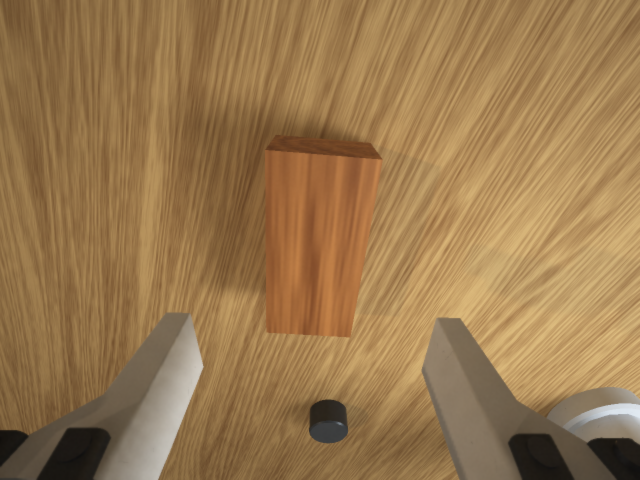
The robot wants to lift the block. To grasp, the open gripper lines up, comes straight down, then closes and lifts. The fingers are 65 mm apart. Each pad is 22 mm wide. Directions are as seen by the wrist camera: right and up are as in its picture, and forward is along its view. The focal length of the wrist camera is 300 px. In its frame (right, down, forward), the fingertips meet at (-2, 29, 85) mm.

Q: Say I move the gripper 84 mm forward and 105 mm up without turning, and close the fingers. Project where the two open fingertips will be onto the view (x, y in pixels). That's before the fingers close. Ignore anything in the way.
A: (258, 103) and (374, 107)

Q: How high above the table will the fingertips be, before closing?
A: 6 mm

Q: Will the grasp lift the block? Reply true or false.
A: false

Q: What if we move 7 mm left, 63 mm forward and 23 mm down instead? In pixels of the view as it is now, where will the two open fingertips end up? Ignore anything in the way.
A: (234, 345) and (367, 347)

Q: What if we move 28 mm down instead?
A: (197, 442) and (428, 445)
